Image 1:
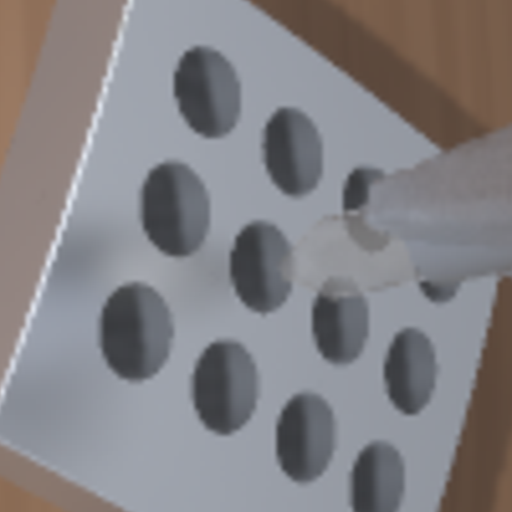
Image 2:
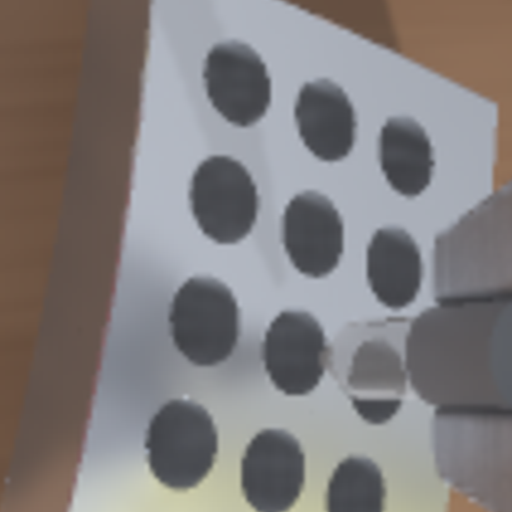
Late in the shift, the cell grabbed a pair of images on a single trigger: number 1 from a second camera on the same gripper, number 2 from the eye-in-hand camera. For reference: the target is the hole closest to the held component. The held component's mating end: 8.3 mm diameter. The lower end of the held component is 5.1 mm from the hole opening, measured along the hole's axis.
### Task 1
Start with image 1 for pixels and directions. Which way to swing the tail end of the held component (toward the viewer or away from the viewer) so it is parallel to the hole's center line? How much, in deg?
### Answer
Toward, 1°
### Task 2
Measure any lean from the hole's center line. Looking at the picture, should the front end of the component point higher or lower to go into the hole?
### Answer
higher
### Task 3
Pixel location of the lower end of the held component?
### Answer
(285, 269)
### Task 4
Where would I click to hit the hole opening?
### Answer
(262, 266)
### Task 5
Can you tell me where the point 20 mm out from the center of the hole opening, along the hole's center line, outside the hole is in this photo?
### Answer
(383, 253)
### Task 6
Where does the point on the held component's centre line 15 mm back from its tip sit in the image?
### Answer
(378, 246)
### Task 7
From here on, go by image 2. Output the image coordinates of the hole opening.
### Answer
(296, 351)
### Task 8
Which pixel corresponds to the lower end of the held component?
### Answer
(325, 359)
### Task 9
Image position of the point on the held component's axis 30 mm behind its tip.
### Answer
(479, 355)
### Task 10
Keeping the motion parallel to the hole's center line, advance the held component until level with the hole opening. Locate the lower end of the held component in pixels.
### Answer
(301, 359)
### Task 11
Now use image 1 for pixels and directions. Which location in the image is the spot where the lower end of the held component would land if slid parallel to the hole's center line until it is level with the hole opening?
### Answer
(256, 272)
